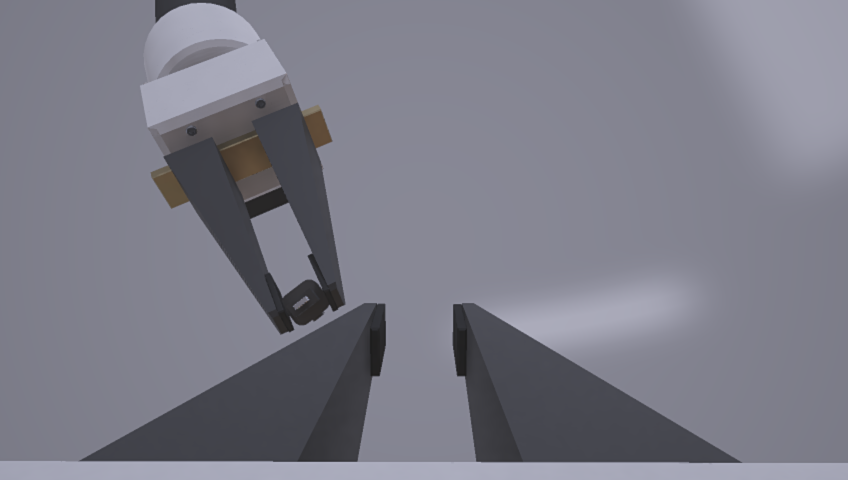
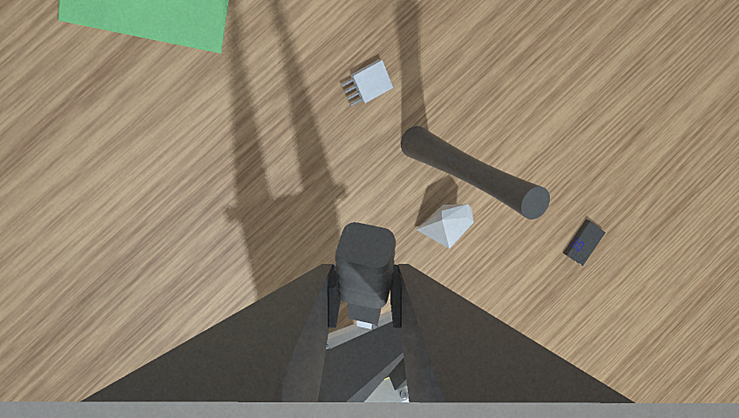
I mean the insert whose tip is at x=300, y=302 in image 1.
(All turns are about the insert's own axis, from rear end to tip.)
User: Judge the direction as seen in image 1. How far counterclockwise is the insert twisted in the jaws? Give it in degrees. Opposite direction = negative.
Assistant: 13
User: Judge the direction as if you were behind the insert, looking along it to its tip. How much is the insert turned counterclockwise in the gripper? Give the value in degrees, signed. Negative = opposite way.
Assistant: -13
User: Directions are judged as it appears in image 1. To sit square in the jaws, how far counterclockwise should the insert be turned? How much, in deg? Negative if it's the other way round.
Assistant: -13
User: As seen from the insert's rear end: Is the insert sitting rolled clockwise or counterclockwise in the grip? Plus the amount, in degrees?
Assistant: Clockwise, 13°
